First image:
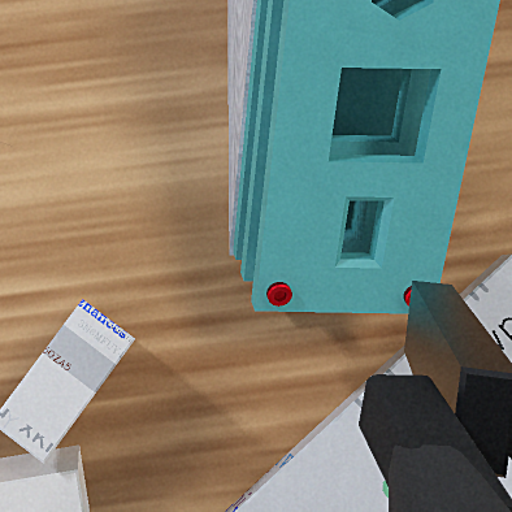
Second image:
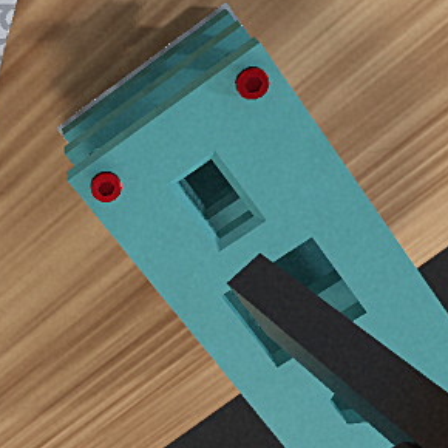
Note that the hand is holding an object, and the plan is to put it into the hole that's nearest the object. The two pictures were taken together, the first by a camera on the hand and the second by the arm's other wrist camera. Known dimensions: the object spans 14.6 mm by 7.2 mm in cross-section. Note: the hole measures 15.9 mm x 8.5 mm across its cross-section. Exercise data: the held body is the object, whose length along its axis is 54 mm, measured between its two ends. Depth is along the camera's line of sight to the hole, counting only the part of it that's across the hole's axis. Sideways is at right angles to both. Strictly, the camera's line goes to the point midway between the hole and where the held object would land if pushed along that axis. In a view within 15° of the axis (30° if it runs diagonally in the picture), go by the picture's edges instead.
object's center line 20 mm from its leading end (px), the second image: (339, 356)
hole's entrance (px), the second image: (217, 202)
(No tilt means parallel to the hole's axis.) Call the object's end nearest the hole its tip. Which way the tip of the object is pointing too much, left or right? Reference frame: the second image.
It points too much to the left.
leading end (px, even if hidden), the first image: (427, 317)
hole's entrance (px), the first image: (364, 233)
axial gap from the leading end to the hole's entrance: 39.8 mm
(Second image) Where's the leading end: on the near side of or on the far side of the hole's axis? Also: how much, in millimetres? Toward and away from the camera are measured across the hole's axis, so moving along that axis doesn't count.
near side, 0.3 mm
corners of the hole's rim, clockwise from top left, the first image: (351, 203), (386, 203), (376, 262), (342, 261)
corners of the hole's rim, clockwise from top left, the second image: (177, 185), (212, 161), (255, 219), (221, 242)
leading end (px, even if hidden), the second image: (261, 292)
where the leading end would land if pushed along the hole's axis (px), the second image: (216, 201)
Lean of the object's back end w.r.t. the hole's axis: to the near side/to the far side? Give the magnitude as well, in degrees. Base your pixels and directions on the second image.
far side, 12°
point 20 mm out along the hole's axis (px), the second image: (237, 243)
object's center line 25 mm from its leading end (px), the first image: (448, 356)
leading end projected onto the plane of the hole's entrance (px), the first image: (363, 234)
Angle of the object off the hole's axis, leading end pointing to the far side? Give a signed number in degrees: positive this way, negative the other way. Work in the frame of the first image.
21
